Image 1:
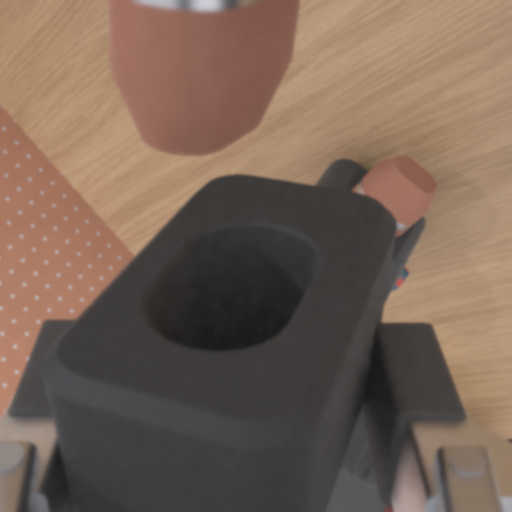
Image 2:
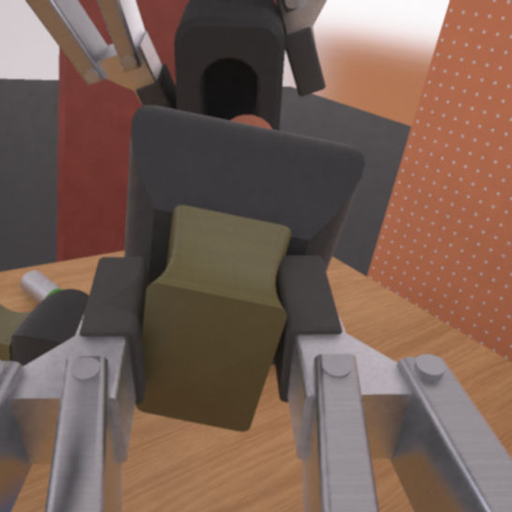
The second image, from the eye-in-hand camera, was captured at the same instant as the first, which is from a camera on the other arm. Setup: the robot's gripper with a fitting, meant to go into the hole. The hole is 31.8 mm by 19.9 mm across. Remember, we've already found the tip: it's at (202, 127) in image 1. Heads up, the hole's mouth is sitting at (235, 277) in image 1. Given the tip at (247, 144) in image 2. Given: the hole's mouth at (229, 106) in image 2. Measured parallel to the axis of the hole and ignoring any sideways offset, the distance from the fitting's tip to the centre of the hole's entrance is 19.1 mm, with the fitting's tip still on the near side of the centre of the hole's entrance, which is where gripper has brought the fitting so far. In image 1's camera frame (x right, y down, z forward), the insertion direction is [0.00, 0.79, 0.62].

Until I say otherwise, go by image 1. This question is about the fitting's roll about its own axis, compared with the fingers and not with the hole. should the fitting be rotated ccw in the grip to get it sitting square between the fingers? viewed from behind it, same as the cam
yes
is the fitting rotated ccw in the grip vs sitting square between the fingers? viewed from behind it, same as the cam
no
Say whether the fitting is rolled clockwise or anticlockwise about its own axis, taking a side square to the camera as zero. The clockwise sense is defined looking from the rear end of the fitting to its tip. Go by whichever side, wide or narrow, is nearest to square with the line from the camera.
Clockwise
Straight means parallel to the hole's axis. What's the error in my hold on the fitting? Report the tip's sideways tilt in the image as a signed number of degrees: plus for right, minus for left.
-5°
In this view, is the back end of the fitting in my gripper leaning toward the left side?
No
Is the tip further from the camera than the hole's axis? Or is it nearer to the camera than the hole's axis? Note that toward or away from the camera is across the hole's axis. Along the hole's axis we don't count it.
Further
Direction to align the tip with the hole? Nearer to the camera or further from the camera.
Nearer
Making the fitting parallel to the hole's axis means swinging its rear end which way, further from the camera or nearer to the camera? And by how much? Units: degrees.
0°
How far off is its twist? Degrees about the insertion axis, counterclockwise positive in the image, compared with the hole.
-9
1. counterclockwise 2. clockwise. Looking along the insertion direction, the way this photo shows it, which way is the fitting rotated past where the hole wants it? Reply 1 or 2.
2
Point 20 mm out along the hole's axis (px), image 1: (235, 141)
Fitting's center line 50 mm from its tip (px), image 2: (228, 238)
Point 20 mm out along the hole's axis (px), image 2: (227, 131)
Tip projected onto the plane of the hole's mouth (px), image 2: (247, 119)
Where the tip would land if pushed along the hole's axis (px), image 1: (206, 253)
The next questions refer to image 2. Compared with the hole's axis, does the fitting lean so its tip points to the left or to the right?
Right
